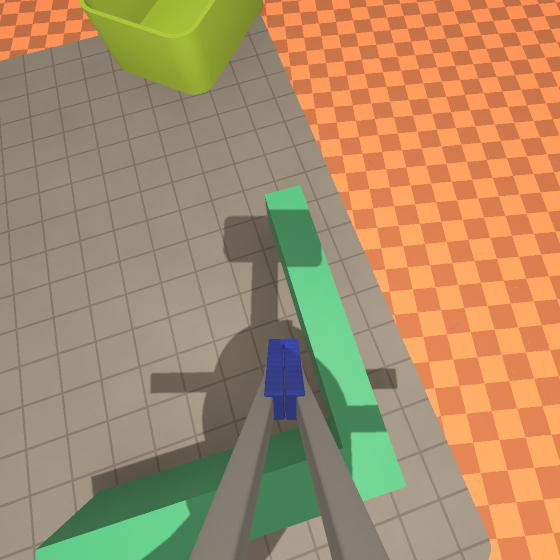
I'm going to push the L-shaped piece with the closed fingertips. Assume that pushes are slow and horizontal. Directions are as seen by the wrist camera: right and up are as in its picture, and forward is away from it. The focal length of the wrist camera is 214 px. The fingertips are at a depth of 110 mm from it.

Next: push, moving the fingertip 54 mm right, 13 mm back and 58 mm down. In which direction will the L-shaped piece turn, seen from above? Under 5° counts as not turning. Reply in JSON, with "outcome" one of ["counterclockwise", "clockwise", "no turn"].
{"outcome": "clockwise"}

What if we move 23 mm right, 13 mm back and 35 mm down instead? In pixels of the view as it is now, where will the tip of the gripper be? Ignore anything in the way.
[333, 434]
